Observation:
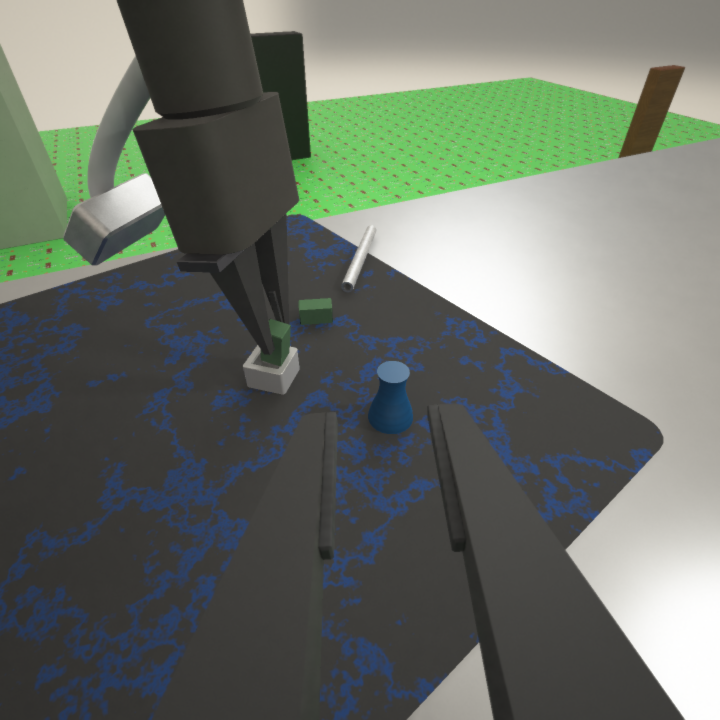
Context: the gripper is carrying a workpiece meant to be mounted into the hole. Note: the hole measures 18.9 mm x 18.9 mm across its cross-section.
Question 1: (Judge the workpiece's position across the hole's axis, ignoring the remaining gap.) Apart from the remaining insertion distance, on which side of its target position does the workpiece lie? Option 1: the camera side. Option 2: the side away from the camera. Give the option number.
1
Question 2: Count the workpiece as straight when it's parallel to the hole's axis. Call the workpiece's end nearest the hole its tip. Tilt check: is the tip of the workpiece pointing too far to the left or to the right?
left
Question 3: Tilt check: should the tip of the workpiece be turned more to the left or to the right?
right
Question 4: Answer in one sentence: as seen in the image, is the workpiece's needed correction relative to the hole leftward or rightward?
Its needed correction is leftward.
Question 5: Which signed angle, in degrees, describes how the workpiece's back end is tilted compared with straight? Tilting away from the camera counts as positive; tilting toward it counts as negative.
-7°
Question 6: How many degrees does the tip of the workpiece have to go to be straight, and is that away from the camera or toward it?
7°, toward the camera
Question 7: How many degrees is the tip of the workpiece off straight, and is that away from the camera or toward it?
7°, away from the camera
